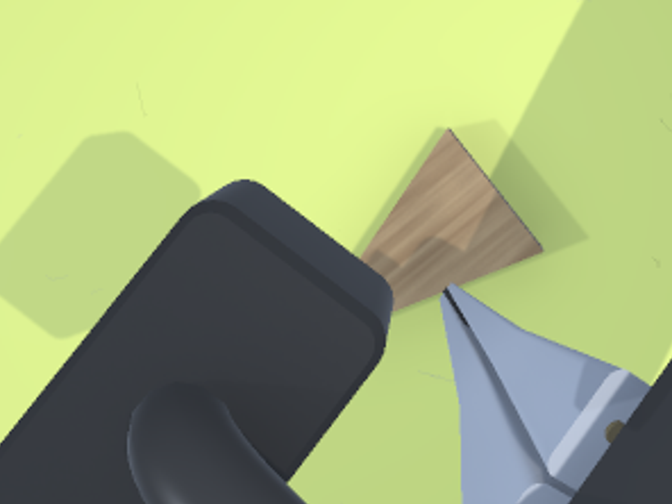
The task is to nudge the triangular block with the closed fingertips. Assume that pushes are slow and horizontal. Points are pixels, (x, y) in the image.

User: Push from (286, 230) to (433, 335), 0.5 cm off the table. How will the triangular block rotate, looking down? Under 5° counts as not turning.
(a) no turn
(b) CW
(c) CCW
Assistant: c
